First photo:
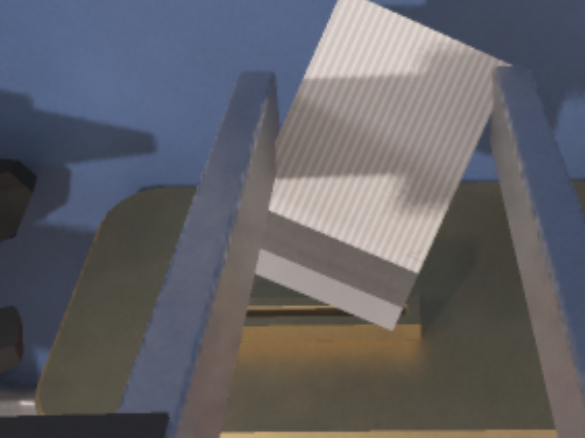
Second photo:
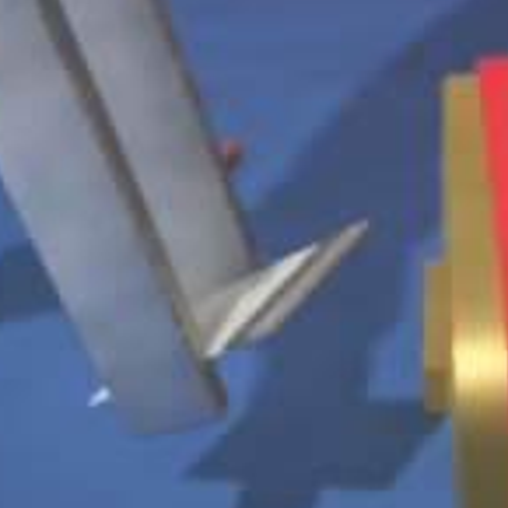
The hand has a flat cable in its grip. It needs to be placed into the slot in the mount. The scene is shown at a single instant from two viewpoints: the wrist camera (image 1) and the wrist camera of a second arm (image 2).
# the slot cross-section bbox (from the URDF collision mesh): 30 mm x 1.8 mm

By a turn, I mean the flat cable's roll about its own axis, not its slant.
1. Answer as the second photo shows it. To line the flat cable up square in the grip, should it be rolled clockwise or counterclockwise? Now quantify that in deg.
Counterclockwise, 5°

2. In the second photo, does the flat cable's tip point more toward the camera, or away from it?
Toward

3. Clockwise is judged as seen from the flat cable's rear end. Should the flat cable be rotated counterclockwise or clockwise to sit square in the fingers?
Clockwise
